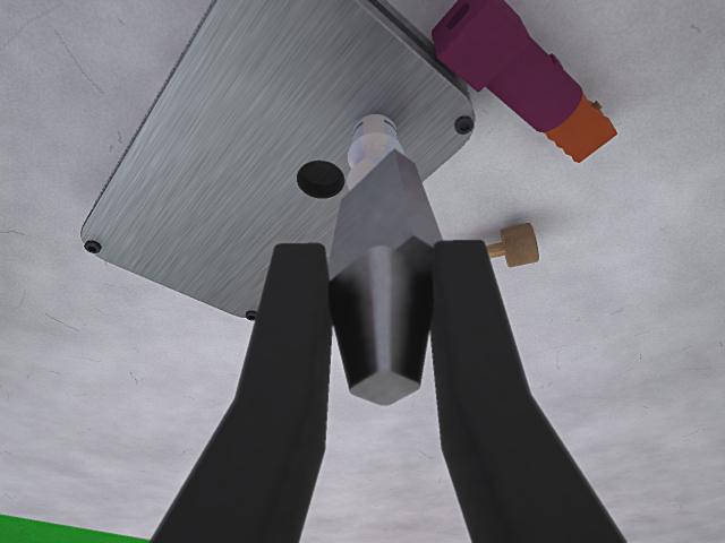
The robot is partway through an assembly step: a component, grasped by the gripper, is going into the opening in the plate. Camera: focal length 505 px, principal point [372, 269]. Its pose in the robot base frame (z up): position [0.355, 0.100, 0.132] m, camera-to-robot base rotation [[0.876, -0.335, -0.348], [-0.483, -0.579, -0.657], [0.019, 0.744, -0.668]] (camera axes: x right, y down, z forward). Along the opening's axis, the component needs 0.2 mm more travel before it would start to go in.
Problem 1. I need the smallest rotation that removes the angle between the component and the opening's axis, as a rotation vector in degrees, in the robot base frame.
[0, 0, 0]

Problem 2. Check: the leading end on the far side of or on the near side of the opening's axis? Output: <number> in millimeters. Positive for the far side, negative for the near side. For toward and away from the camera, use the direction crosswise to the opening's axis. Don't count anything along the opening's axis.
-16

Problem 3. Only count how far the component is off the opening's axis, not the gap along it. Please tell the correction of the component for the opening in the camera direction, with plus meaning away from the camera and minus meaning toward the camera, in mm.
+16 mm

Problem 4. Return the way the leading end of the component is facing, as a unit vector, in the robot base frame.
[0.00, 0.00, -1.00]

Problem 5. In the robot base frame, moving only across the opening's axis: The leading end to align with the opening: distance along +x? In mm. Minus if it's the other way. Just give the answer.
-21

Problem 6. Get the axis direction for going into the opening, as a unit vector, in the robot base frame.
[0.00, 0.00, -1.00]
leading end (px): [375, 132]
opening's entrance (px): [320, 180]
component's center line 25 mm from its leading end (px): [377, 194]
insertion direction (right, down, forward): [-0.02, -0.74, 0.67]
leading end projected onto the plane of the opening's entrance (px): [375, 132]
